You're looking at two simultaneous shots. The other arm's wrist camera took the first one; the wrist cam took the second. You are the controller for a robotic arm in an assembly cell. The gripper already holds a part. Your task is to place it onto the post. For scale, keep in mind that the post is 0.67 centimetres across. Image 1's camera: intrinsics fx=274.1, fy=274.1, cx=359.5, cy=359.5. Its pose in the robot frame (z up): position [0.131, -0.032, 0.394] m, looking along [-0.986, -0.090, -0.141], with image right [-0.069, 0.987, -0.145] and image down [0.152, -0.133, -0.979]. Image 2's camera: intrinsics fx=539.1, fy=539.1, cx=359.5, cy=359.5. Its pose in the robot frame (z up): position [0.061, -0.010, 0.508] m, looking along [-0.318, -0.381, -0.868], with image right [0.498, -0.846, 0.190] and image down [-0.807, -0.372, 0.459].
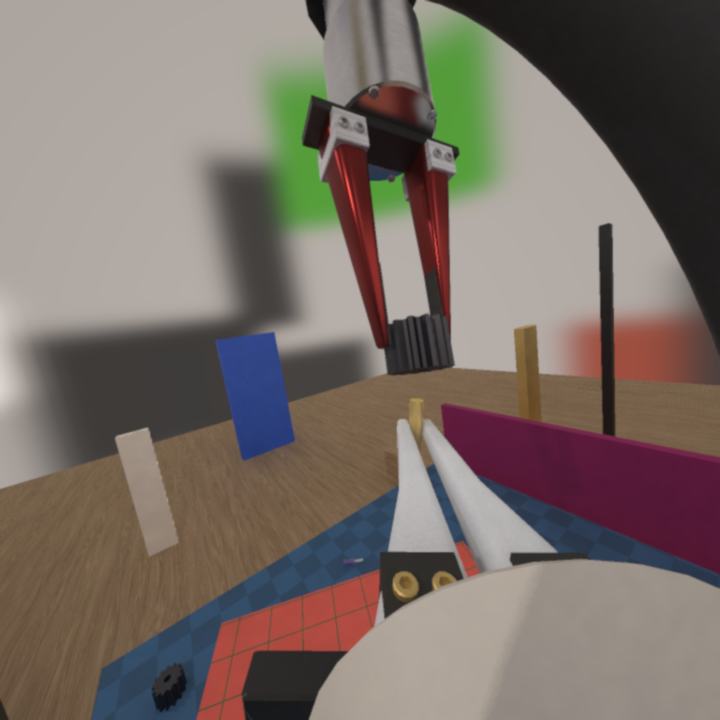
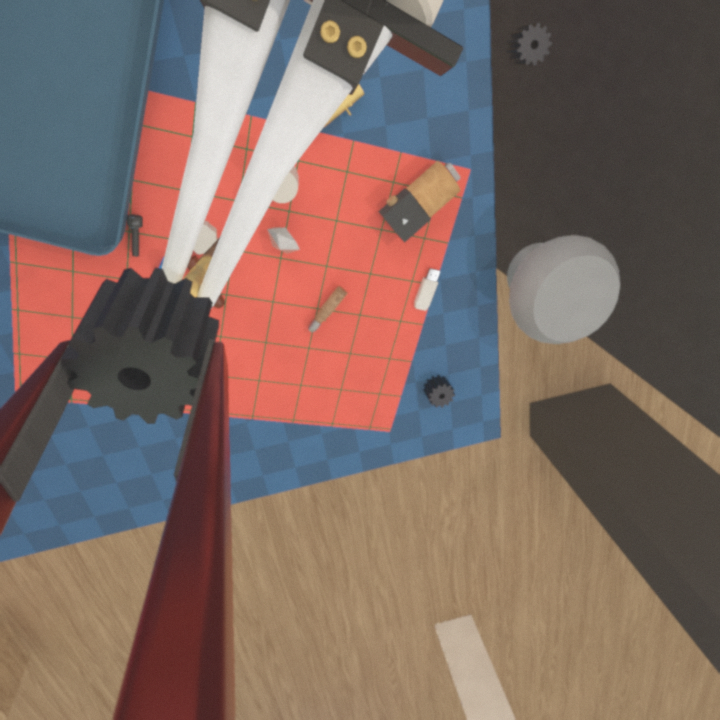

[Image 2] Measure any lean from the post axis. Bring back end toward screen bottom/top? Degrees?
Toward screen top, 19°
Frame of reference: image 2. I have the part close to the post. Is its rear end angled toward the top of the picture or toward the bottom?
Bottom
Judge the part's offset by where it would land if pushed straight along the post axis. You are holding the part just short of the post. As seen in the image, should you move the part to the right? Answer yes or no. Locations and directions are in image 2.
Yes
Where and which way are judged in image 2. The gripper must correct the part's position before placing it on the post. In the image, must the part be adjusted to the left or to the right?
To the right
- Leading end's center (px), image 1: [420, 370]
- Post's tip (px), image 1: [416, 400]
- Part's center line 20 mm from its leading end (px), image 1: [414, 331]
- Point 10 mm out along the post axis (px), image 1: [417, 380]
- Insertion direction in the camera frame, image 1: [-0.01, 0.99, 0.15]
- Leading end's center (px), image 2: [158, 317]
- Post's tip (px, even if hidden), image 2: [177, 302]
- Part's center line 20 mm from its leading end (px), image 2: [138, 368]
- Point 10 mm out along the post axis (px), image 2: [168, 312]
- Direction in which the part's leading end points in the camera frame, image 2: [-0.04, -0.67, 0.74]
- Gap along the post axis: 15 mm
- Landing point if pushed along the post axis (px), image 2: [172, 301]
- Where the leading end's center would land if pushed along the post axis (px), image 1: [419, 400]
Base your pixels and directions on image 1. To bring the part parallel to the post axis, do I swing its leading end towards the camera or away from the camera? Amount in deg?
Away, 16 deg
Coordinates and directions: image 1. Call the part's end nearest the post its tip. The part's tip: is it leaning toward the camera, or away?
toward
